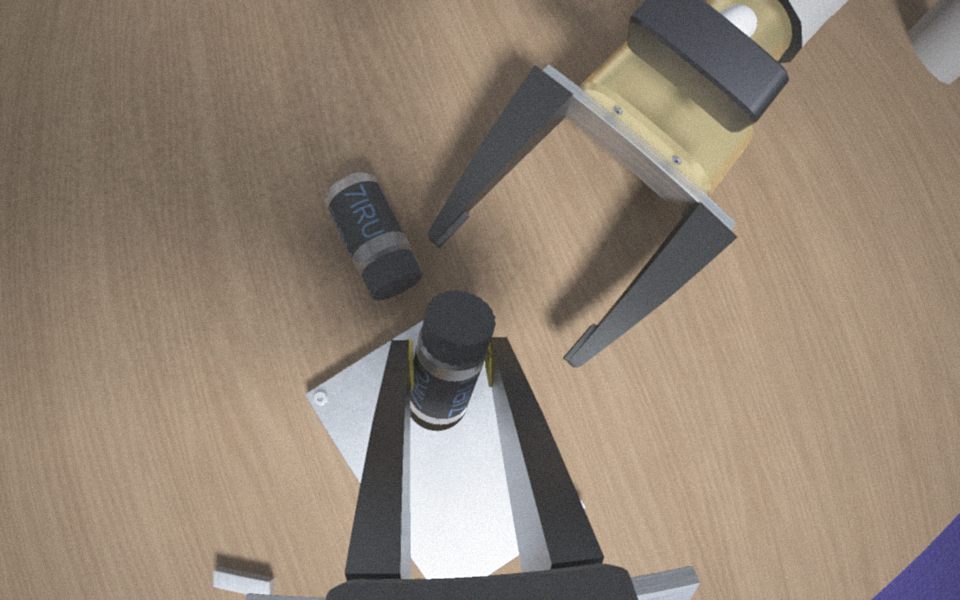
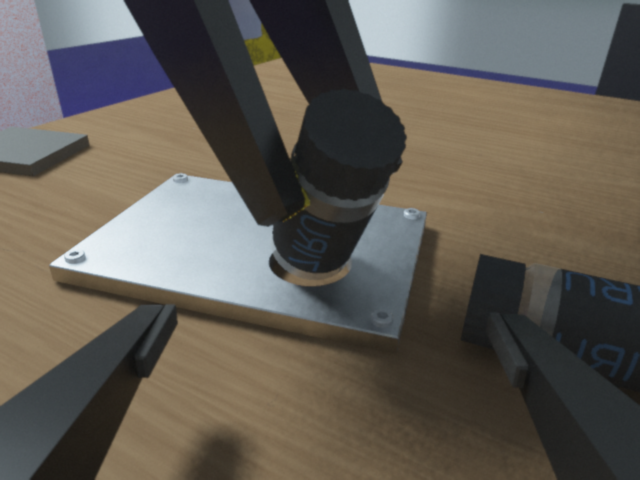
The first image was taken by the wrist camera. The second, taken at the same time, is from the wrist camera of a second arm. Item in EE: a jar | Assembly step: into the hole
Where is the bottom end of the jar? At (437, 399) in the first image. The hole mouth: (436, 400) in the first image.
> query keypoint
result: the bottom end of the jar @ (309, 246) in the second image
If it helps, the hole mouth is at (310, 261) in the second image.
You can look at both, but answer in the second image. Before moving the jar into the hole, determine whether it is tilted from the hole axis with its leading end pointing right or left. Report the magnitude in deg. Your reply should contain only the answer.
left, 11°
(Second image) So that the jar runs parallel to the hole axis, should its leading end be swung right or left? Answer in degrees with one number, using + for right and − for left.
11
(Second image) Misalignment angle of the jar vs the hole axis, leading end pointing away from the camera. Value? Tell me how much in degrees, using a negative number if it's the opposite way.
27
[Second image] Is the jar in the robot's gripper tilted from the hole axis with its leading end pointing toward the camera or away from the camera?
away
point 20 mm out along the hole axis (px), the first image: (437, 396)
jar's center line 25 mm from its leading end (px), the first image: (446, 366)
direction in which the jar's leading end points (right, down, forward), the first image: [-0.21, 0.67, 0.72]
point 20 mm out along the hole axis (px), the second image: (311, 206)
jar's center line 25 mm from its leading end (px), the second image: (327, 201)
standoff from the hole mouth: 5.5 mm
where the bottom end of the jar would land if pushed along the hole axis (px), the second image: (309, 260)
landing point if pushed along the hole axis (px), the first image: (437, 400)
